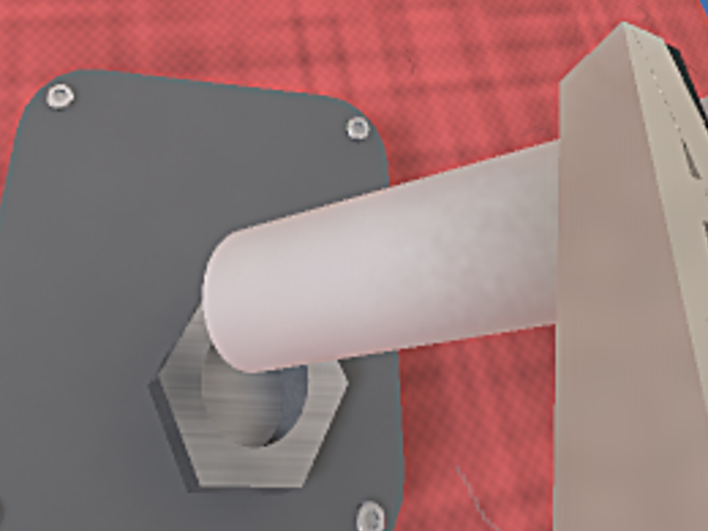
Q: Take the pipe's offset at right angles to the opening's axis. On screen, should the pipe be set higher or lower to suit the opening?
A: lower
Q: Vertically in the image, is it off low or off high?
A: High
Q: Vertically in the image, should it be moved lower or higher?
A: Lower
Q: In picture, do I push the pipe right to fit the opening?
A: Yes
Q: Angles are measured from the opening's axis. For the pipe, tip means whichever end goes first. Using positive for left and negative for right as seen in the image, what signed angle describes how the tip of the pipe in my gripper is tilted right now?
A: 28°
